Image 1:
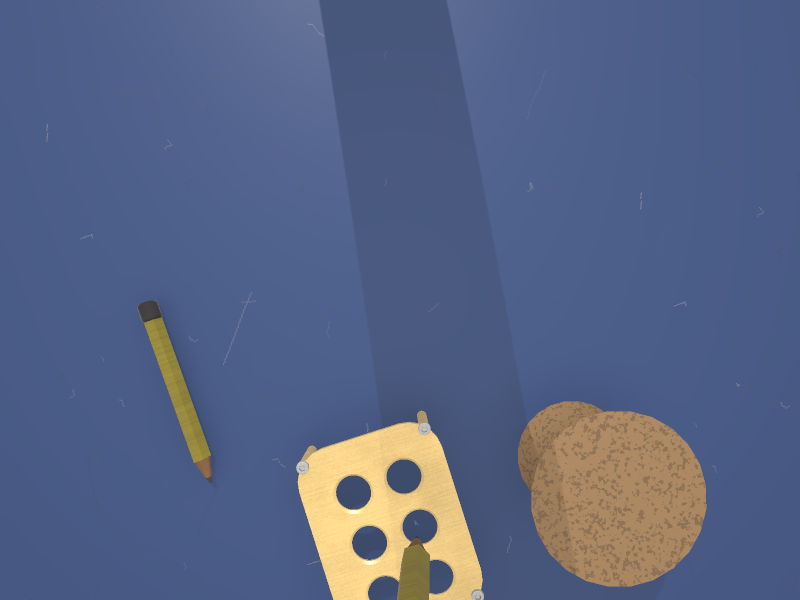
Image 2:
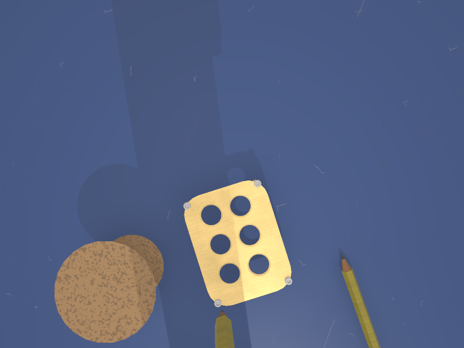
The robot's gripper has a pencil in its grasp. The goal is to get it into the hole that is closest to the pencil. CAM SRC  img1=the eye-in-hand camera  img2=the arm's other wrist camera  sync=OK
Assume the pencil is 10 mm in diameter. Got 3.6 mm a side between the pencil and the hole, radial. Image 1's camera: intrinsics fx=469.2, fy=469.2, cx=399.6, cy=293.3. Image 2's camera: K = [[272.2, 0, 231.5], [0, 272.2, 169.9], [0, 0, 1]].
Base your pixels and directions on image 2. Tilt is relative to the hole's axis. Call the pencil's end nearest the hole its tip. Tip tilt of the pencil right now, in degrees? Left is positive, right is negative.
+4°
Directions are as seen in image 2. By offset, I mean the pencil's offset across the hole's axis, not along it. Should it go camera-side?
Yes.
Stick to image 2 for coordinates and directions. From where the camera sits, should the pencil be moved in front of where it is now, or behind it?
in front
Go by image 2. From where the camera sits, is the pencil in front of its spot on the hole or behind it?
behind
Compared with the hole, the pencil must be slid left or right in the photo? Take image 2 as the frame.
Right
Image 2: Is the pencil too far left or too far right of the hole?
left
